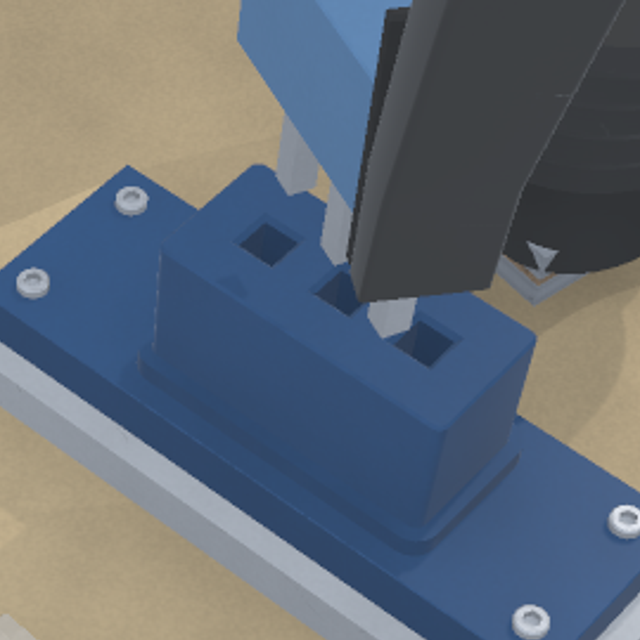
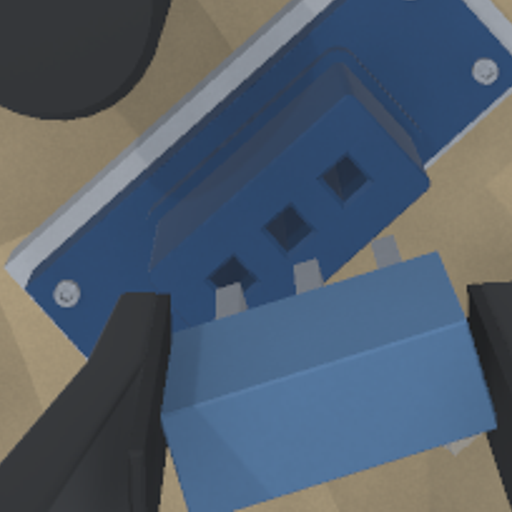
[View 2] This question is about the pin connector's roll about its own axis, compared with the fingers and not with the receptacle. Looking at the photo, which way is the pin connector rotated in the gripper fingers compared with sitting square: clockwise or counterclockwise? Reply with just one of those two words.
counterclockwise

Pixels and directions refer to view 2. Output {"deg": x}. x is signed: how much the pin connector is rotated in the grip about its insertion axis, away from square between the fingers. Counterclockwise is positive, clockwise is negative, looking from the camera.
{"deg": 15}

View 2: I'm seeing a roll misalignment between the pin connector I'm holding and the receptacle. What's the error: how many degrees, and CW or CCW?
25° CW

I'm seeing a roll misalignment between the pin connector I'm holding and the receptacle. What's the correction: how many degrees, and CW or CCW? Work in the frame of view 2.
25° CCW

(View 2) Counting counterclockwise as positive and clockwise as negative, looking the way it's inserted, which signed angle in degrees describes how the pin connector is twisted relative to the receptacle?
-25°

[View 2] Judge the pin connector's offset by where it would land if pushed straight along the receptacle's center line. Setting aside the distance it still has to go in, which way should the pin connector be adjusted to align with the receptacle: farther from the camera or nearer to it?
Nearer

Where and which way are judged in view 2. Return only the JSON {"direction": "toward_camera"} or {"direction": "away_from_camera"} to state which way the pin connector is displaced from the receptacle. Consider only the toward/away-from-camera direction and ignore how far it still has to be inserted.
{"direction": "away_from_camera"}

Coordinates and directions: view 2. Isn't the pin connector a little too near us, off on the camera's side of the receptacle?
No

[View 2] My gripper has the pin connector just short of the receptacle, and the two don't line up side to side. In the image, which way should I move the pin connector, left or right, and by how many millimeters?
Left, 2.2 mm

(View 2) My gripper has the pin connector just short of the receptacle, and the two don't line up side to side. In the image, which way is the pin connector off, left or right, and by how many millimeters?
Right, 2.2 mm

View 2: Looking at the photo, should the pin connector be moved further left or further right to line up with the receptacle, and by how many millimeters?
Further left, 2.2 mm
